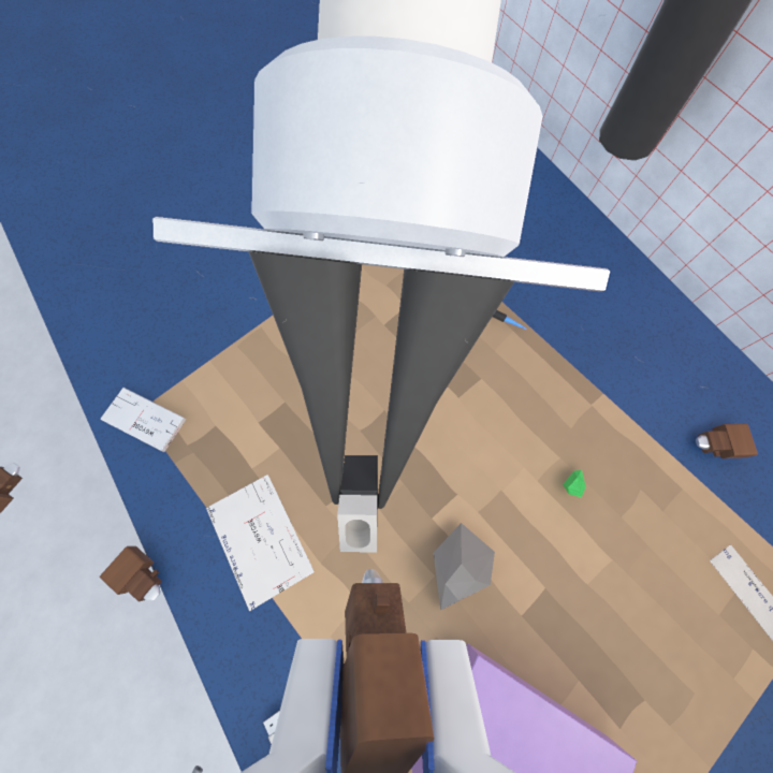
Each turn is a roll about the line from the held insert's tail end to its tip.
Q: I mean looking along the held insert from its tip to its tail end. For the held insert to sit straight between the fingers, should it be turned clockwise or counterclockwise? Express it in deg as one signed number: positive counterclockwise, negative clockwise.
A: -11
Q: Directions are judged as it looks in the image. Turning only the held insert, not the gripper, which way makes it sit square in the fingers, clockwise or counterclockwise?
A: counterclockwise
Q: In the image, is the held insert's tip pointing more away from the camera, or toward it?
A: away
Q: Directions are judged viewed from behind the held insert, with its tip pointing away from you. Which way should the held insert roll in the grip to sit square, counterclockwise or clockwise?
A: counterclockwise
